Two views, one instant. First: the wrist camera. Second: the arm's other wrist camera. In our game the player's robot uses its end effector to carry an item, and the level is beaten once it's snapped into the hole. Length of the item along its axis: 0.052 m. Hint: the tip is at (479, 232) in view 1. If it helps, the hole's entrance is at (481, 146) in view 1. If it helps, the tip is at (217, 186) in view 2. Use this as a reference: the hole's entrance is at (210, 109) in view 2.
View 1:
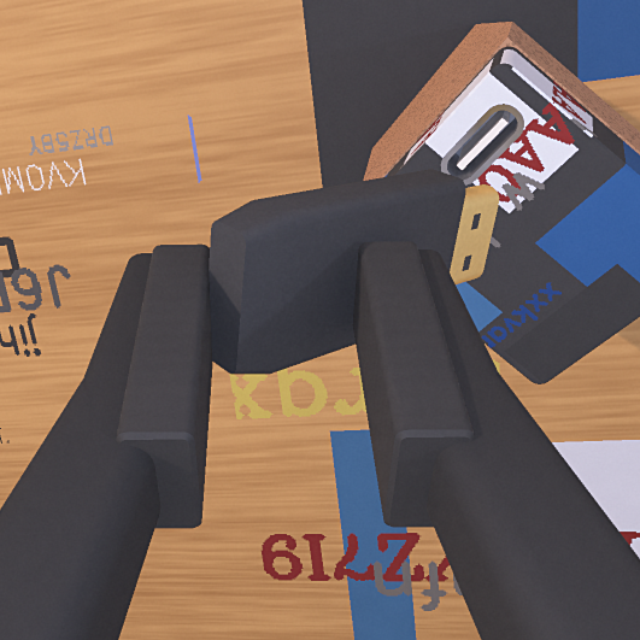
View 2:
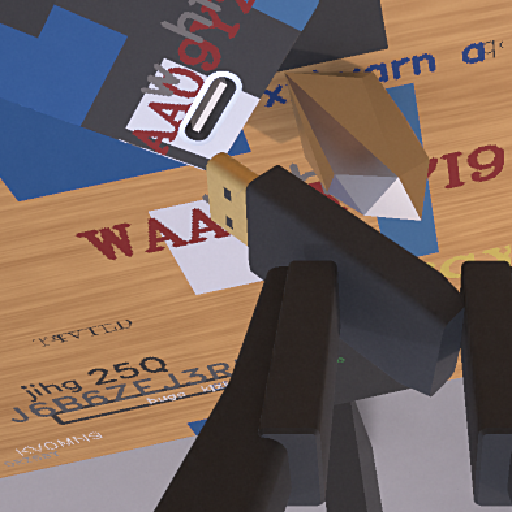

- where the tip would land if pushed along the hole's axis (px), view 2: (193, 99)
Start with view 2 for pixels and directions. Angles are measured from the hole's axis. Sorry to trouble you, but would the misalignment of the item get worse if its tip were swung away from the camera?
No
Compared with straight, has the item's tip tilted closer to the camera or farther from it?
Closer to the camera.
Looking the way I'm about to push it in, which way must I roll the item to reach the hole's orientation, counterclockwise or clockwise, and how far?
Clockwise, 35°.
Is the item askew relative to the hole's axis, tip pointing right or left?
left
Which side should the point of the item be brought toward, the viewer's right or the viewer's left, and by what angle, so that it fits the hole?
The viewer's right, 30°
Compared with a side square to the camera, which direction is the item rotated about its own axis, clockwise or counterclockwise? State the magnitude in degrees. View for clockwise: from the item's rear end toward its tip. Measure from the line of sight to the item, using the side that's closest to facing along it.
clockwise, 34°
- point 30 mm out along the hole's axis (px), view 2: (235, 189)
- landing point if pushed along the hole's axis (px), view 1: (495, 162)
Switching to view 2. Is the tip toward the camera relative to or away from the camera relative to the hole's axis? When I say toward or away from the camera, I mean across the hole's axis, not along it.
toward
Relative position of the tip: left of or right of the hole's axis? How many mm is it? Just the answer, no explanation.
left, 3 mm
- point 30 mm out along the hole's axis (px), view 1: (463, 207)
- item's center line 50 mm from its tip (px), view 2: (438, 343)
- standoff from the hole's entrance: 32 mm
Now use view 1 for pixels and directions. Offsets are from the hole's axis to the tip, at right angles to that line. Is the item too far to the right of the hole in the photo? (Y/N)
Y
